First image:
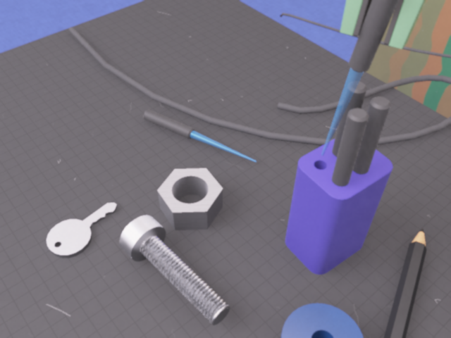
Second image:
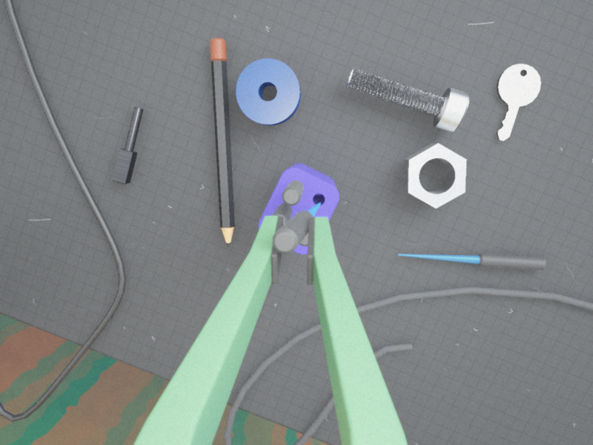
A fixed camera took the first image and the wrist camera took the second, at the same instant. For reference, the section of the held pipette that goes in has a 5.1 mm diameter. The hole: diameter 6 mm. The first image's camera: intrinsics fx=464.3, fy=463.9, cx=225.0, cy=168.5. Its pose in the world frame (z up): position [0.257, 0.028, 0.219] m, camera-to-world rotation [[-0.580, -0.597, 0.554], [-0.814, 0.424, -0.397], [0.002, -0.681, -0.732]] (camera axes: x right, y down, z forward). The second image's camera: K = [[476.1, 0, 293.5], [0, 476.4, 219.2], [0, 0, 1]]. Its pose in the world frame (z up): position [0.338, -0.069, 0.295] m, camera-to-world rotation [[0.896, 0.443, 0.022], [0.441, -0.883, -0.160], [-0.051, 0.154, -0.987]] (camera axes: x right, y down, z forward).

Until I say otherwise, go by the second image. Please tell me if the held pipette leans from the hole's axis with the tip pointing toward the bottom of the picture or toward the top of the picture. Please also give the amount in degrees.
0 degrees
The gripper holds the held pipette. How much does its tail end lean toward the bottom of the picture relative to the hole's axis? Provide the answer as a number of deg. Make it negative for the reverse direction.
0
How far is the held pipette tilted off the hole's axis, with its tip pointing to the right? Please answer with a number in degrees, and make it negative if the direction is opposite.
7
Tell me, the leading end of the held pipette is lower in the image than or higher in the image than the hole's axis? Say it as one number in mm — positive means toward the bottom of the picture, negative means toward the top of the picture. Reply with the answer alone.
1.5
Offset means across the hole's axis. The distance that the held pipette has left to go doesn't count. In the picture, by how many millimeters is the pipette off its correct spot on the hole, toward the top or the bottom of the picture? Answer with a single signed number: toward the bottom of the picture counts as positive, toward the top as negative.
+1.5 mm
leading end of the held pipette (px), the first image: (322, 155)
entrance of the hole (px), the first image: (320, 164)
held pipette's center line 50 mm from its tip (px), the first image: (358, 65)
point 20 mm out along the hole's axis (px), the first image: (327, 132)
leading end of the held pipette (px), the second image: (319, 203)
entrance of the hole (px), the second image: (318, 199)
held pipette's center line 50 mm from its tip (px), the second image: (303, 220)
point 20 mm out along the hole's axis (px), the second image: (318, 204)
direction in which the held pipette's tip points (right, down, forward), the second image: [0.17, -0.16, 0.97]
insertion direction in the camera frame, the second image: [0.05, -0.15, 0.99]
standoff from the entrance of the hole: 5.0 mm
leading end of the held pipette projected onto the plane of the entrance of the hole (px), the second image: (319, 202)
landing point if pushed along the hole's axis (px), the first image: (320, 162)
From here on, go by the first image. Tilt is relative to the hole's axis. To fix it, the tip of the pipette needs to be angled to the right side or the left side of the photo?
It needs to be angled to the right side.
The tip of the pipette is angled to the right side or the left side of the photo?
It is angled to the left side.
